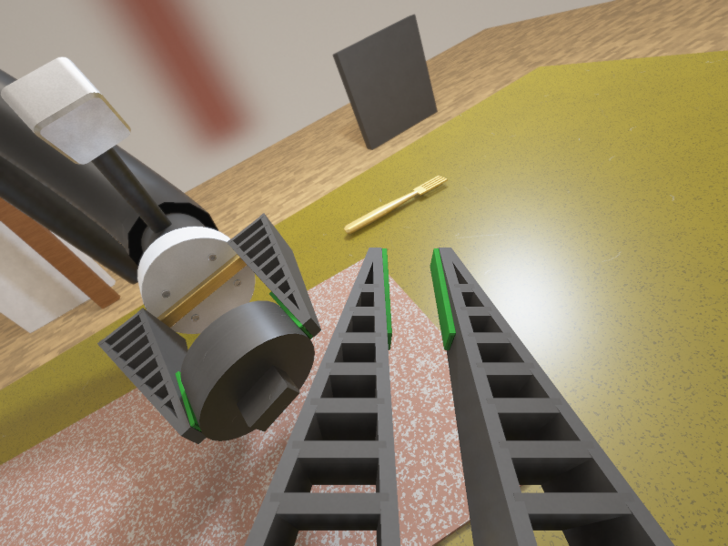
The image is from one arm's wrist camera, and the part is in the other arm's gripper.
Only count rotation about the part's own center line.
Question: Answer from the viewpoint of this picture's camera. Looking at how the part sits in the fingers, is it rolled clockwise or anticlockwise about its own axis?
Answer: anticlockwise

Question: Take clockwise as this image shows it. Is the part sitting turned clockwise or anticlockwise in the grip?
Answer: anticlockwise

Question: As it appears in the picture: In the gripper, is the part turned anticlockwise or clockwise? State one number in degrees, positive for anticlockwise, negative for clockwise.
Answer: 7

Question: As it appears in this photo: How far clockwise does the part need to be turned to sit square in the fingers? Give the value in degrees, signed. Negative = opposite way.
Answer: 7
